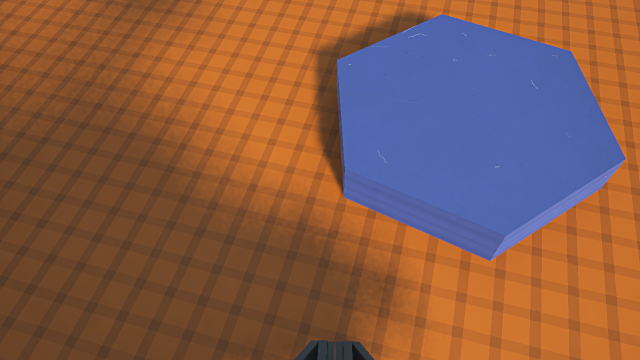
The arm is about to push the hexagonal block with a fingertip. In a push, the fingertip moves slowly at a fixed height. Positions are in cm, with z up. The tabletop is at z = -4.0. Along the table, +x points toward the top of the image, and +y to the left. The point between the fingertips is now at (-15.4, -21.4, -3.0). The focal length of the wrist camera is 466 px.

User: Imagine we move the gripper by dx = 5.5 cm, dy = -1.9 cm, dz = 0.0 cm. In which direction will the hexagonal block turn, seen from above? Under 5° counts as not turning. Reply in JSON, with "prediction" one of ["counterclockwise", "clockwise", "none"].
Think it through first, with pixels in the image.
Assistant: The push goes from (335, 355) to (397, 154).
In the image, it goes mostly up.
The center of mass is at (462, 121). Projected to the push's height, it's at (465, 114).
The push's line passes left of the center of mass.
Pushing up, left of the center of mass, turns it clockwise.
Answer: {"prediction": "clockwise"}

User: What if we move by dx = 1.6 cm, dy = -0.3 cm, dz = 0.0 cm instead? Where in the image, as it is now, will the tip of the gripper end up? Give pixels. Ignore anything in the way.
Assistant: (345, 284)

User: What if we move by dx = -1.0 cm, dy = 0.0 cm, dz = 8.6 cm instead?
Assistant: (343, 130)
